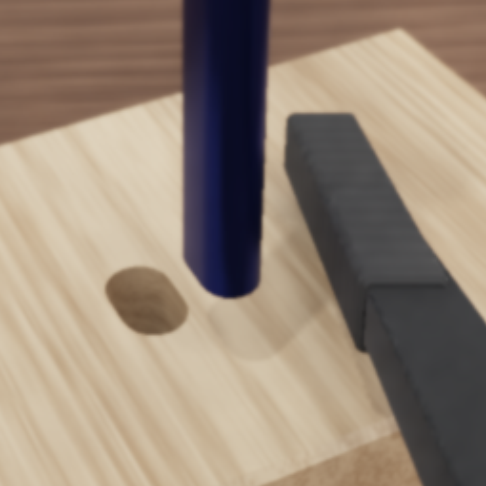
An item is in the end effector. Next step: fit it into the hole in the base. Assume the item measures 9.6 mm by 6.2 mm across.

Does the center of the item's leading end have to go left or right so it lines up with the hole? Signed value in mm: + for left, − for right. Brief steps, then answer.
Tip at x=220, y=267, hole at x=146, y=299
Gap along the axis ≈ 11.5 mm
Pushed straight in, it lands at x=219, y=352
Its miss has a component of 73.0 px right
Scale that way ≈ 9.54 px/mm
Offset = 73.0 / 9.54 = 7.7 mm
Answer: 7.7

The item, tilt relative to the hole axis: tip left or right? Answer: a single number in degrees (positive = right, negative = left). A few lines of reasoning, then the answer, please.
Tip at x=220, y=267
20 mm back along its center line: x=223, y=102
If it were straight, that would be at x=223, y=102
The difference has a component of 0.0 px right
At about 11.01 px/mm, that's 0.0 / 11.01 = 0.0 mm
Its top leans asin(0.0 / 20) = 0° that way
Answer: 0

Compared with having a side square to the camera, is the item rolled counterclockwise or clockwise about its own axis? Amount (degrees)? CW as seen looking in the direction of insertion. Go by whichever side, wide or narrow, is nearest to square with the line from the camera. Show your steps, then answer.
Across its tip, its midline runs from x=192, y=276 to x=248, y=258
Square to the camera, that would run from x=189, y=266 to x=252, y=269
So it's rolled about 28° counterclockwise
Answer: 28 degrees counterclockwise

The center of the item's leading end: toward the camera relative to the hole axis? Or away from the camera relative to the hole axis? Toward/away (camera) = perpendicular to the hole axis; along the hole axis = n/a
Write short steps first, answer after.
Tip at x=220, y=267, hole at x=146, y=299
Gap along the axis ≈ 11.5 mm
Pushed straight in, it lands at x=219, y=352
Its miss has a component of 50.2 px toward the camera
Scale that way ≈ 6.92 px/mm
Offset = 50.2 / 6.92 = 7.3 mm
Answer: Toward
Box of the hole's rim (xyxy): [104, 266, 188, 335]
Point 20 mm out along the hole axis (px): x=143, y=152
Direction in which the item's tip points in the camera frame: [0.05, 0.87, 0.50]
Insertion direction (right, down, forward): [0.05, 0.87, 0.50]
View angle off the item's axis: 47 degrees
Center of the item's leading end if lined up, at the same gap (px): x=144, y=217
